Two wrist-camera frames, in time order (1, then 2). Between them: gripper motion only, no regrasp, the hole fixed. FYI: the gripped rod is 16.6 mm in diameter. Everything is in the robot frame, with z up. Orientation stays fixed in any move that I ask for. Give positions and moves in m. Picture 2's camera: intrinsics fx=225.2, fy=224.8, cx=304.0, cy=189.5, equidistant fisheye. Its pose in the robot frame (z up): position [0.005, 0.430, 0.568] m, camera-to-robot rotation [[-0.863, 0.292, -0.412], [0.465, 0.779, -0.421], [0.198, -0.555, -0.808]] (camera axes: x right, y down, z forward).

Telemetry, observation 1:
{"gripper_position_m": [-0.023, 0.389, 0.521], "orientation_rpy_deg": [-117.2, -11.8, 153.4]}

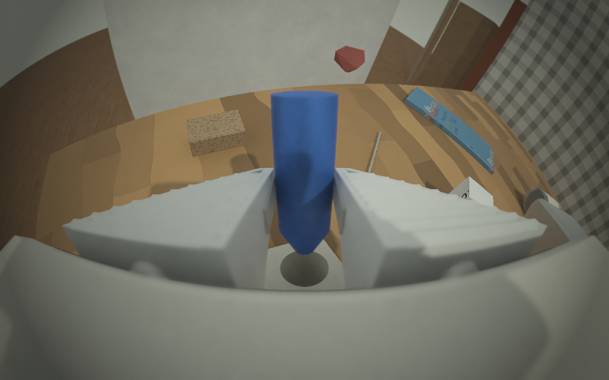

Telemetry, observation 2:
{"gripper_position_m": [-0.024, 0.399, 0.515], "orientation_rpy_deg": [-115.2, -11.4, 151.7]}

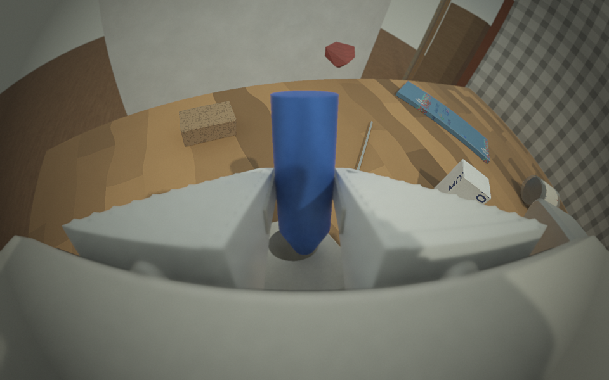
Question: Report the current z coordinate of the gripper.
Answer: 0.515 m

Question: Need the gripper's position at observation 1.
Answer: [-0.023, 0.389, 0.521]
